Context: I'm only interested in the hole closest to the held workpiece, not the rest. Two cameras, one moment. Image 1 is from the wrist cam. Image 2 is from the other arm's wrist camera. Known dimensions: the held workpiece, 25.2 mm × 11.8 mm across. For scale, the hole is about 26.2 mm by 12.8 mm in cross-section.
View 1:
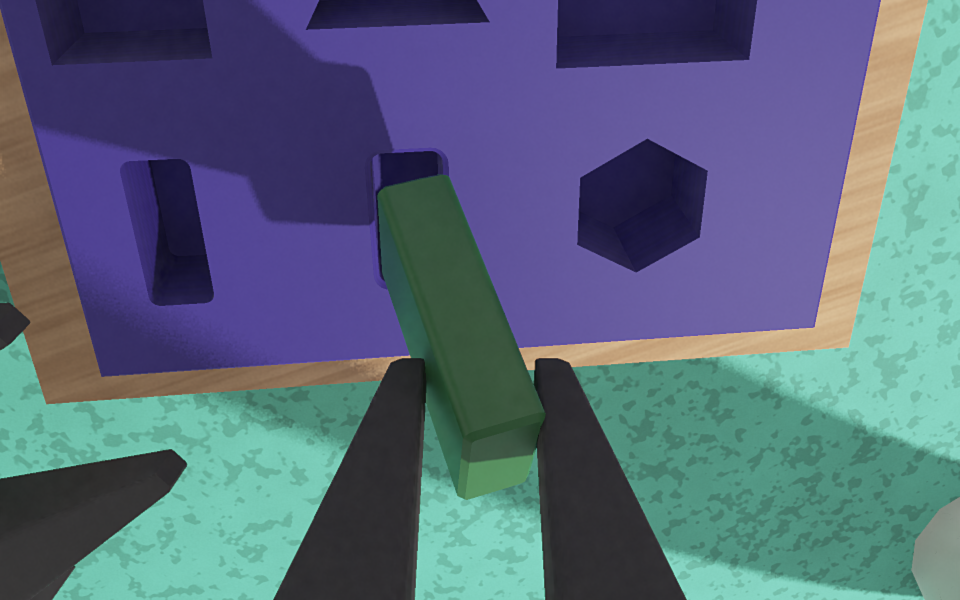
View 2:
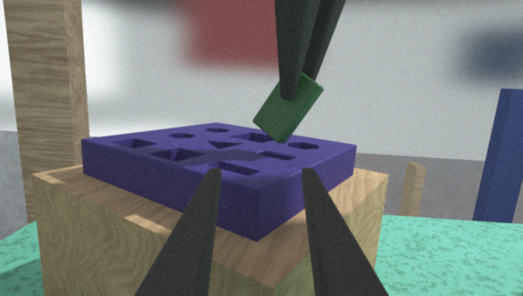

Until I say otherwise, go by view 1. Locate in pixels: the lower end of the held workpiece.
(412, 224)
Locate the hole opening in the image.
(410, 221)
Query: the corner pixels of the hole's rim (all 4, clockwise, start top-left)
(369, 156), (442, 152), (447, 281), (379, 286)
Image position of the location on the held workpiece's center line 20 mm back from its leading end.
(449, 324)
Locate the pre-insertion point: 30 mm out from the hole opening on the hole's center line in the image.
(417, 306)
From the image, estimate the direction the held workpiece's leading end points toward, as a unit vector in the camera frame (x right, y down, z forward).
[-0.32, -0.82, 0.48]
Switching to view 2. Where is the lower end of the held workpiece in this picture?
(268, 132)
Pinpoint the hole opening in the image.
(274, 154)
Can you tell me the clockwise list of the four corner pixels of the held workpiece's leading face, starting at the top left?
(252, 121), (259, 123), (283, 143), (277, 143)
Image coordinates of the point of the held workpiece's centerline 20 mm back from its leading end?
(285, 108)
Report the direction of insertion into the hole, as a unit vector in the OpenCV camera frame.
[-0.06, 0.97, 0.22]
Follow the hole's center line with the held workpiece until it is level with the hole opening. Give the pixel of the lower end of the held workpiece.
(266, 153)
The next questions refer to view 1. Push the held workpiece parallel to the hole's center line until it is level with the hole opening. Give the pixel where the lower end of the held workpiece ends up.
(409, 190)
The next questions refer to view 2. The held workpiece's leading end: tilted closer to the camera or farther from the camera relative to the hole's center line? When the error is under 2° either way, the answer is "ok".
farther
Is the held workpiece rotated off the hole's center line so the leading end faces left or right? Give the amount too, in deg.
30.9° left
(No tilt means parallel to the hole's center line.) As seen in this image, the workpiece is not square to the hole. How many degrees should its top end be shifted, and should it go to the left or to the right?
30.9 degrees, to the left
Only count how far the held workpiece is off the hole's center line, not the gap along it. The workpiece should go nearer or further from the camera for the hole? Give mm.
Nearer, 3 mm.
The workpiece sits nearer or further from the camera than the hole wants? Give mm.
Further, 3 mm.
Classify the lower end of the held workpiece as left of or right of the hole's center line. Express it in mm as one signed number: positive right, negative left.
-5
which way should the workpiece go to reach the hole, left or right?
right
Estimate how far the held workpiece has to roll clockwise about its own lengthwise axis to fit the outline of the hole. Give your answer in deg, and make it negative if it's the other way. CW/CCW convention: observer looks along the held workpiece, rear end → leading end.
2.1
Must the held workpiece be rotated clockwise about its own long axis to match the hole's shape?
yes
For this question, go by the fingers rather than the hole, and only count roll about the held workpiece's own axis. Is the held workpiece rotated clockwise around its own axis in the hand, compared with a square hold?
yes
